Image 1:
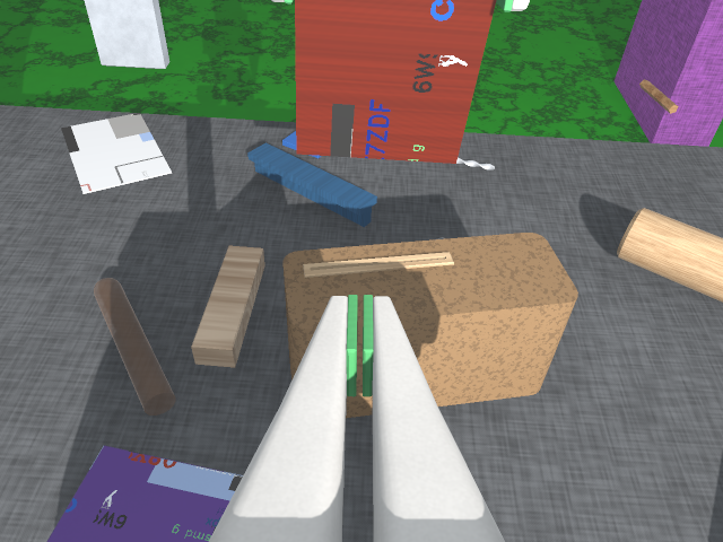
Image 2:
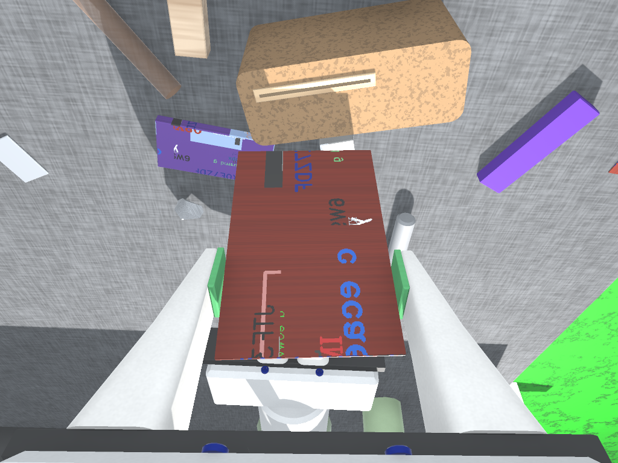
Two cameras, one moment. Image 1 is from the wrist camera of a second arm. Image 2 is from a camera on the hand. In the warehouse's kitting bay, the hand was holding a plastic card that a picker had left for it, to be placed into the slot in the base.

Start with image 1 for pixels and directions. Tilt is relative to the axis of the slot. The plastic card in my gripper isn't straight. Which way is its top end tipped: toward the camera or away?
Toward the camera.

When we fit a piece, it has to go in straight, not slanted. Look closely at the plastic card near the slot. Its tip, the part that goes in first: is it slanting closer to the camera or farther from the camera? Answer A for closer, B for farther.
B

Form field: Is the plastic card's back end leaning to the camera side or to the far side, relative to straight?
The back end leans 6° to the camera side.

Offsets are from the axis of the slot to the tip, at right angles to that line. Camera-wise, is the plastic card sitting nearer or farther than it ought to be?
nearer

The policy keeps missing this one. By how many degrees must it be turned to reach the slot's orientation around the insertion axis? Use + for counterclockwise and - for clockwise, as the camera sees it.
9°

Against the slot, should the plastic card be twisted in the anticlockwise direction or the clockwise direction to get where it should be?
anticlockwise

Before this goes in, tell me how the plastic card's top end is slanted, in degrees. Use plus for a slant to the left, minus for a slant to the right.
-2°

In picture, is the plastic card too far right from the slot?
No

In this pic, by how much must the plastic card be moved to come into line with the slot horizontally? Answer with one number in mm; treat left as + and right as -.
-3.6 mm

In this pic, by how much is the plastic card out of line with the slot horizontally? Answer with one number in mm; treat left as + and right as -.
+3.6 mm
